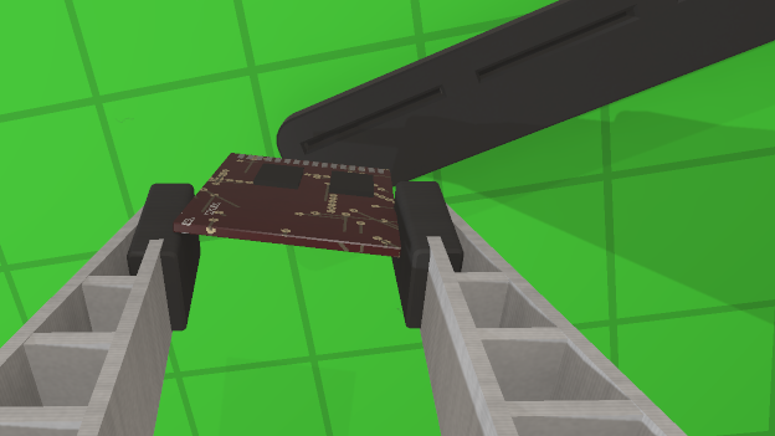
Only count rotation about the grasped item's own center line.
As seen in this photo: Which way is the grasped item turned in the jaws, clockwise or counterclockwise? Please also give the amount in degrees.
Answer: Clockwise, 5 degrees
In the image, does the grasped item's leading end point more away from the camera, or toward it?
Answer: Away
